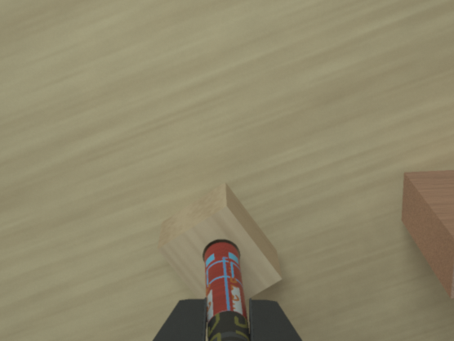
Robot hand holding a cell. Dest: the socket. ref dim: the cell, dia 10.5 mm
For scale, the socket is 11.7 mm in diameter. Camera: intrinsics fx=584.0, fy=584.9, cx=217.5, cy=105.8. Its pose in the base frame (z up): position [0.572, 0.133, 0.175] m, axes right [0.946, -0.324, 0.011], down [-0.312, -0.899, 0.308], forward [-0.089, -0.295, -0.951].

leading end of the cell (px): (221, 256)
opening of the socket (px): (221, 255)
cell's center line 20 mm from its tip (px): (225, 297)
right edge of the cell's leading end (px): (238, 255)
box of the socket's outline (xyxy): [202, 238, 240, 271]
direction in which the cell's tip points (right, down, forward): [-0.04, -0.31, 0.95]
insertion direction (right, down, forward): [-0.01, -0.31, 0.95]
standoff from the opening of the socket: 2 mm
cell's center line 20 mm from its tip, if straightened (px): (222, 297)
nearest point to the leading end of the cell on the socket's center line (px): (221, 258)

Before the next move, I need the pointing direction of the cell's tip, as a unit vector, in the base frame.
[-0.03, 0.01, -1.00]

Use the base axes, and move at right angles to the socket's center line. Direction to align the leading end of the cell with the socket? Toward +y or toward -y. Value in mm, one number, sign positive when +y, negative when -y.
-1

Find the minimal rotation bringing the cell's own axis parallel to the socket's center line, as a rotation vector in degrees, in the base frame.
[-1, -2, 0]

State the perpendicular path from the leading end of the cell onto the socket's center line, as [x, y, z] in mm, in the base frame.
[-0.3, -0.7, 0.0]

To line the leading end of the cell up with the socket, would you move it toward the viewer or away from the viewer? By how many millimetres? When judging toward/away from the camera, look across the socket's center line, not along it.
1 mm away
